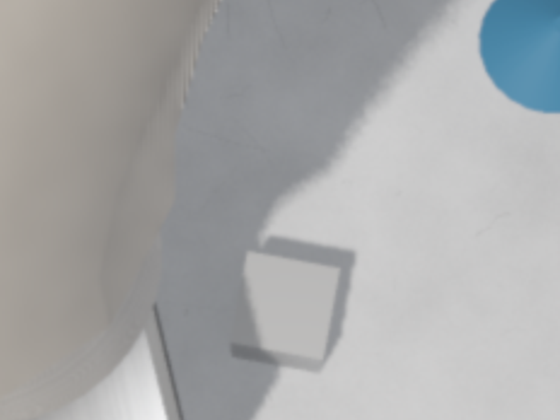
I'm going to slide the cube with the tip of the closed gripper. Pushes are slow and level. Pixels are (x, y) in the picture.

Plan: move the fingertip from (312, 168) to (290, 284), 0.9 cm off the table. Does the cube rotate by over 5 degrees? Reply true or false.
false
